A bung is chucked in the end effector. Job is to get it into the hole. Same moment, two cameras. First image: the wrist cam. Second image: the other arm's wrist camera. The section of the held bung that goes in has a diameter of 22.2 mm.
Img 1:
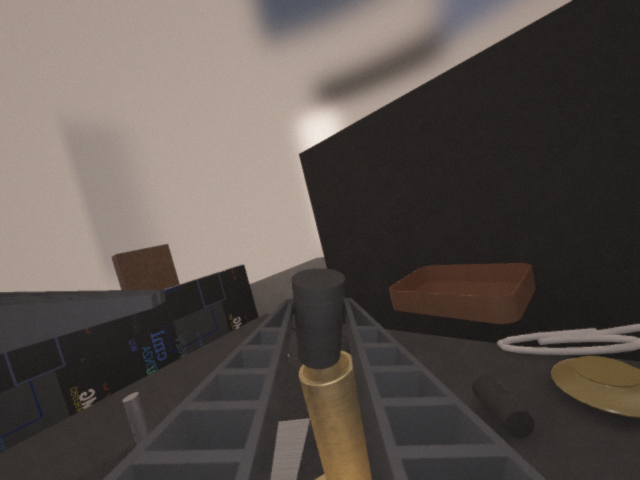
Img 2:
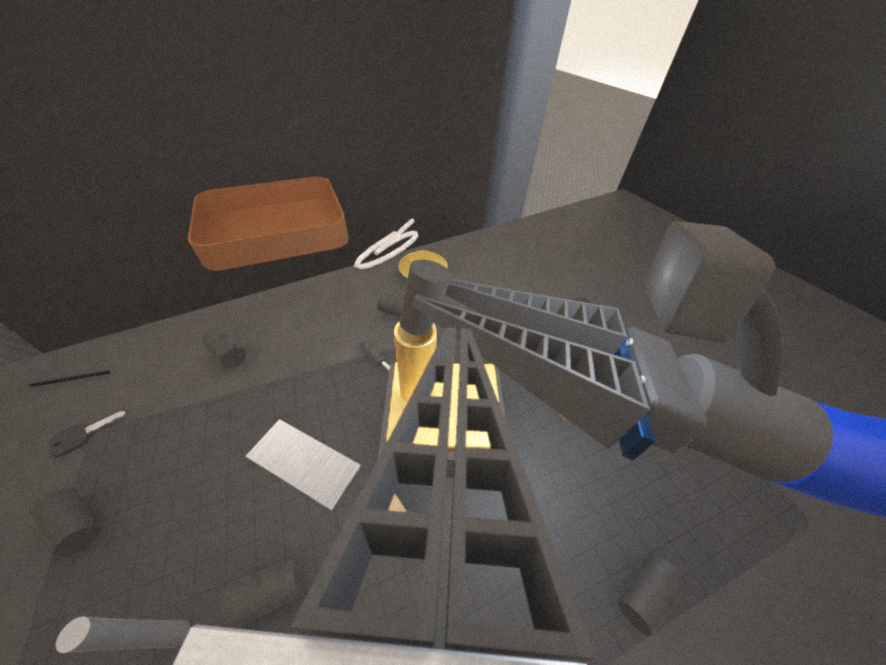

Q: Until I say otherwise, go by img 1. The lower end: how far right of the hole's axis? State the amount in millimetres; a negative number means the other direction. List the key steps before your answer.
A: Lower end at (319, 353), hole at (325, 365)
Gap along the axis ≈ 7.0 mm
Pushed straight in, it lands at (322, 367)
Its miss has a component of 3.4 px left
Scale that way ≈ 2.09 px/mm
Offset = 3.4 / 2.09 = 1.6 mm
Final answer: -1.6
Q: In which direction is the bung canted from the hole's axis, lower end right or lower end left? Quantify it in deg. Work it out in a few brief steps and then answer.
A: Lower end at (319, 353)
30 mm back along its center line: (318, 296)
If it were straight, that would be at (304, 293)
The difference has a component of 13.2 px right
At about 2.19 px/mm, that's 13.2 / 2.19 = 6.0 mm
Its rear end leans asin(6.0 / 30) = 12° that way, so its lower end points left
Final answer: left, 12°
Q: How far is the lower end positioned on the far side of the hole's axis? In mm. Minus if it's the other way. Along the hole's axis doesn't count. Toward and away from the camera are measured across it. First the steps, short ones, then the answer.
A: Img 1: lower end at (319, 353), hole at (325, 365)
Img 2: lower end at (415, 324), hole at (415, 330)
Let g be the gap along the axis, d the offset away from img 1's camera, and s the offset to the right in img 1
s ≈ -1.6 mm
In img 1 it looks 5.7 mm out along the axis: 0.86 g + 0.5 d = 5.7
In img 2 it looks 0.1 mm across the axis (right is positive): -0.96 d + 0.26 s = 0.1
Solving: g = 6.9 mm, d = -0.5 mm
Final answer: -0.5
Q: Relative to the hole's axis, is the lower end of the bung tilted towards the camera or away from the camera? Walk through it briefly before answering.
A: If it were straight, the bung would be seen about 62° from end-on
It's seen about 51° from end-on
Its rear end leans 62 - 51 = 11° towards the camera, so its lower end points away from the camera
Final answer: away
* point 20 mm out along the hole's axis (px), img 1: (315, 326)
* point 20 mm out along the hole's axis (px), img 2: (414, 307)
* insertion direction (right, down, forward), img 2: [-0.04, 0.67, 0.74]
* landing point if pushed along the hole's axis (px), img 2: (415, 332)
